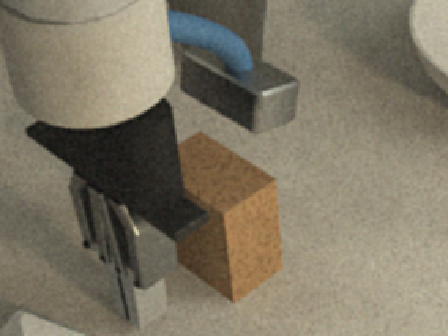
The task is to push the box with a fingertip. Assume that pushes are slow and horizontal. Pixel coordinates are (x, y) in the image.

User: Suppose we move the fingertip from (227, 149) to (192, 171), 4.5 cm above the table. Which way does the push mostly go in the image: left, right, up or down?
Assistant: left

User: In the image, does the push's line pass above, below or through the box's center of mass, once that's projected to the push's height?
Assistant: Above it

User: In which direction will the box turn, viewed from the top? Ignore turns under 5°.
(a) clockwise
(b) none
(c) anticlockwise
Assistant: c
